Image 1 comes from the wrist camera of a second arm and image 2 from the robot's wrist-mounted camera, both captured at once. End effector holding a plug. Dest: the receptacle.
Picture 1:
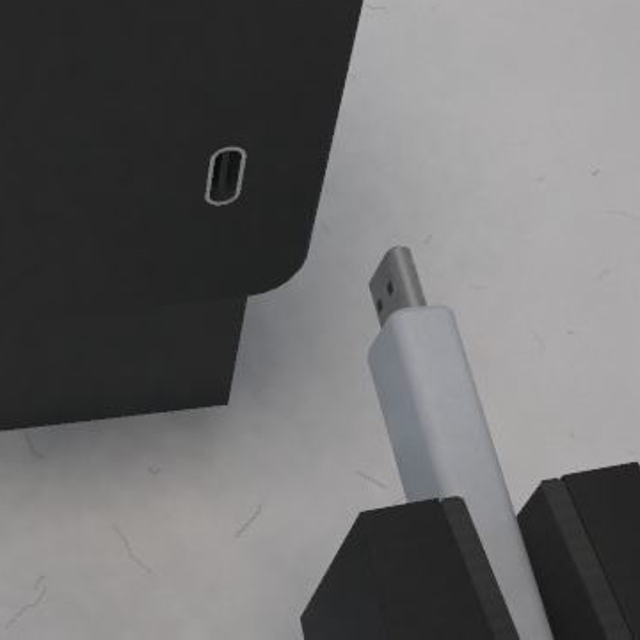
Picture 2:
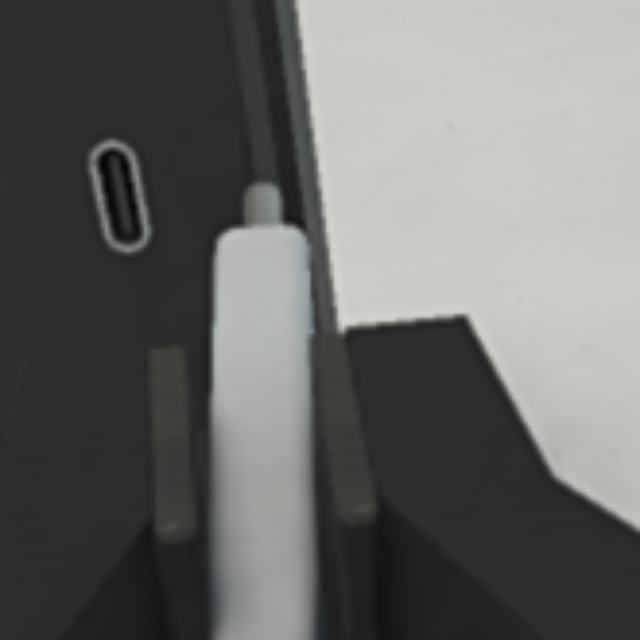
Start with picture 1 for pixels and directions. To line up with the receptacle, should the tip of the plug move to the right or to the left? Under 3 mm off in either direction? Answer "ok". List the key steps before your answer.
Leading end at (388, 265), receptacle at (225, 176)
Gap along the axis ≈ 14.9 mm
Pushed straight in, it lands at (349, 147)
Its miss has a component of 127.0 px to the right
Scale that way ≈ 9.97 px/mm
Offset = 127.0 / 9.97 = 12.7 mm
Final answer: left

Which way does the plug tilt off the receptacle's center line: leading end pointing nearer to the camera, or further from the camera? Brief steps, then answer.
If it were straight, the plug would be seen about 57° from end-on
It's seen about 65° from end-on
Its rear end leans 65 - 57 = 8° further from the camera, so its leading end points nearer to the camera
Final answer: nearer

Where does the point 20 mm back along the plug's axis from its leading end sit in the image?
(445, 458)

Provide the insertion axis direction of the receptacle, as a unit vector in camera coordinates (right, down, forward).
[-0.12, -0.77, 0.63]

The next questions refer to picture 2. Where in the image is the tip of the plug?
(265, 231)

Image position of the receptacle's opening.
(120, 197)

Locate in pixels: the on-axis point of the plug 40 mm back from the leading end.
(268, 635)

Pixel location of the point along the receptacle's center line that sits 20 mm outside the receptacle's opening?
(93, 317)

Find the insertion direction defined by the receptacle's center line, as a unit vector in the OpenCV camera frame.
[0.05, -0.60, 0.80]

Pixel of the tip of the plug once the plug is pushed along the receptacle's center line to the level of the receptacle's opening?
(271, 147)
